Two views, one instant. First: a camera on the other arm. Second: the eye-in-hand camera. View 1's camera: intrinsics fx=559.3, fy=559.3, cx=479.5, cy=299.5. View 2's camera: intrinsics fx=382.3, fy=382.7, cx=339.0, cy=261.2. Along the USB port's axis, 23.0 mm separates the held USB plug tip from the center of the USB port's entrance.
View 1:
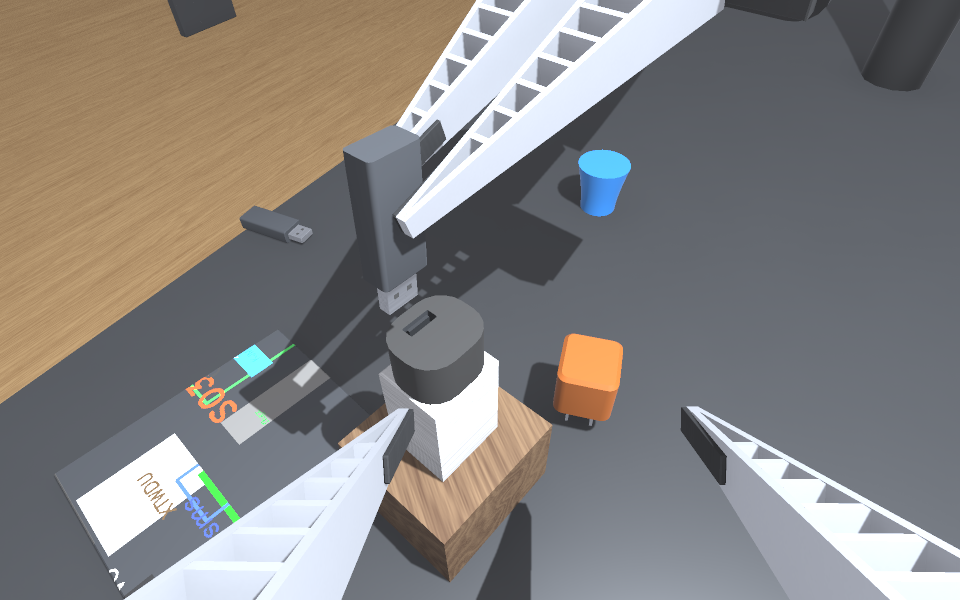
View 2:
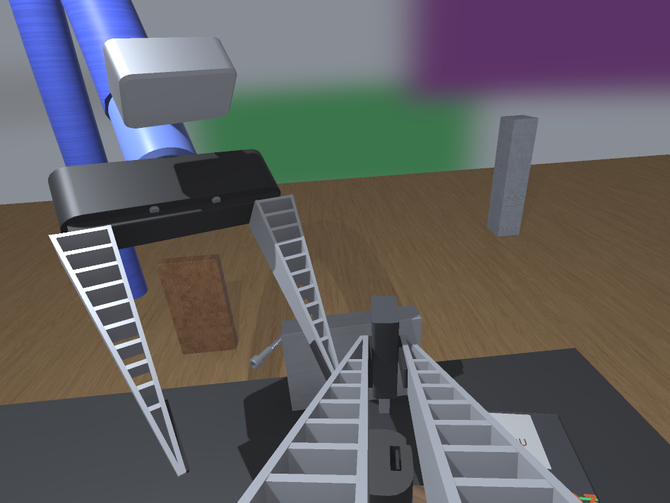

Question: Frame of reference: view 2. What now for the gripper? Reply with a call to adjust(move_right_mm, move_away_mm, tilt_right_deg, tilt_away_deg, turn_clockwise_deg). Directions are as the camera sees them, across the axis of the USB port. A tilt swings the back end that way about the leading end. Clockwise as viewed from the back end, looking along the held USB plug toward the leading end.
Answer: adjust(5.4, -10.6, 0, 3, 2)
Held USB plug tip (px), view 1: (399, 301)
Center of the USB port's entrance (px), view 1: (419, 323)
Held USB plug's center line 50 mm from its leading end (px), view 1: (383, 154)
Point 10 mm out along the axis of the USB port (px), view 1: (417, 303)
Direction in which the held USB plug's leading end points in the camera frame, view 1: [-0.02, 0.72, 0.69]
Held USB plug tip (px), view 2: (383, 402)
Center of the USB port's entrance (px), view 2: (395, 458)
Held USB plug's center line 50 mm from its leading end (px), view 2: (384, 314)
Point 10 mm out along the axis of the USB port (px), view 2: (395, 443)
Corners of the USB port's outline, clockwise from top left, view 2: (389, 445), (400, 446), (401, 471), (390, 470)
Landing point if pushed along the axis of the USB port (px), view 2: (383, 437)
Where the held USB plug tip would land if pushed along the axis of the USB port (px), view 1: (407, 348)
